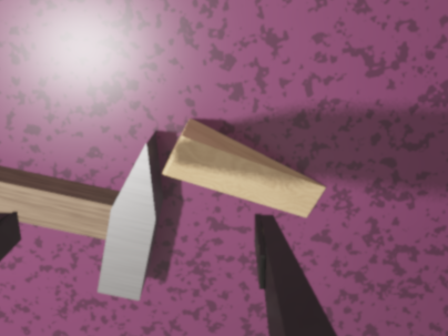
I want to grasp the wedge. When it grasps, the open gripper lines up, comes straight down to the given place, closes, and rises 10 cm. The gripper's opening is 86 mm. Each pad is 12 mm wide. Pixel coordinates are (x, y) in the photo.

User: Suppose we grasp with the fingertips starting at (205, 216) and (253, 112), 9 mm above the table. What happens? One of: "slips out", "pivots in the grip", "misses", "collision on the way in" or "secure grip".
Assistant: secure grip
